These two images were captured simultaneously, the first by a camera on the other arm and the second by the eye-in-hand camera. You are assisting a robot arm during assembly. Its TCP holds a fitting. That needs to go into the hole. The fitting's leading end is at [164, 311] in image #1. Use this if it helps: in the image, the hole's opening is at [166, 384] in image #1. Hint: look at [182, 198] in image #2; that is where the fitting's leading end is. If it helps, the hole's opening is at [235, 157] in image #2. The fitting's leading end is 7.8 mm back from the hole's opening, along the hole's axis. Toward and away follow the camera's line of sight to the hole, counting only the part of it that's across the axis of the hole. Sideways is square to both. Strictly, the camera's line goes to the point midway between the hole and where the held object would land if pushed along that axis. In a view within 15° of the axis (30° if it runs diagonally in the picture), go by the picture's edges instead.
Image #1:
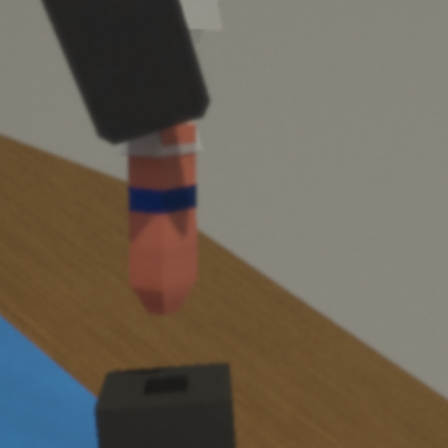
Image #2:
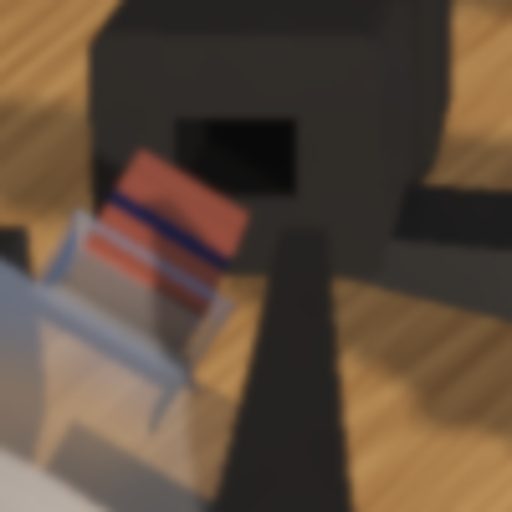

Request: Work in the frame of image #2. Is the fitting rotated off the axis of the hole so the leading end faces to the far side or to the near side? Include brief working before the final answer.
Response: Leading end at [182, 198]
30 mm back along its center line: [87, 385]
If it were straight, that would be at [63, 433]
The difference has a component of 52.5 px to the near side
At about 21.75 px/mm, that's 52.5 / 21.75 = 2.4 mm
Its back end leans asin(2.4 / 30) = 5° that way, so its leading end points to the far side
Final answer: Far side
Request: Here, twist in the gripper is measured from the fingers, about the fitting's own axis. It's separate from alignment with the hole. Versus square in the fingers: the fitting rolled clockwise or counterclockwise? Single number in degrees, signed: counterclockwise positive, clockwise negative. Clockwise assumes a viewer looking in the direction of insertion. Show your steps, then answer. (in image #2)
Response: Across its leading end, its midline runs from [157, 182] to [207, 213]
Square in the fingers, that would run from [153, 197] to [212, 198]
So it's rolled about 32° clockwise
Final answer: -32
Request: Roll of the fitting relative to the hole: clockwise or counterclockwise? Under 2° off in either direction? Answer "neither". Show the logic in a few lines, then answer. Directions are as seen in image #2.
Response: Across its leading end, its midline runs from [157, 182] to [207, 213]
Matched to the hole, that would run from [153, 197] to [212, 198]
So it's rolled about 32° clockwise
Final answer: Clockwise
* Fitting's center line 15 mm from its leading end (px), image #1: [162, 174]
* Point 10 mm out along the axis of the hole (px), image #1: [158, 295]
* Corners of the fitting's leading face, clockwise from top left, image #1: [148, 313], [164, 307], [179, 310], [163, 315]
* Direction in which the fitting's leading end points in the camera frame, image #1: [-0.04, 0.97, 0.24]
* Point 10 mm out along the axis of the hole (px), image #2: [207, 218]
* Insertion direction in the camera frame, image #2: [0.03, -0.21, 0.98]
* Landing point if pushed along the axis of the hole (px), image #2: [206, 151]
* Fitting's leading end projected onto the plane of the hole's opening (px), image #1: [170, 380]
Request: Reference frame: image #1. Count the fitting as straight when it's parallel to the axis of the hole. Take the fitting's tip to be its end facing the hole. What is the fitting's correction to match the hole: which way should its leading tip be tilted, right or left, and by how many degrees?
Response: Right, 4 degrees
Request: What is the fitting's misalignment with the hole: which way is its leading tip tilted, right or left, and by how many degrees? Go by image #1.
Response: Left, 4 degrees
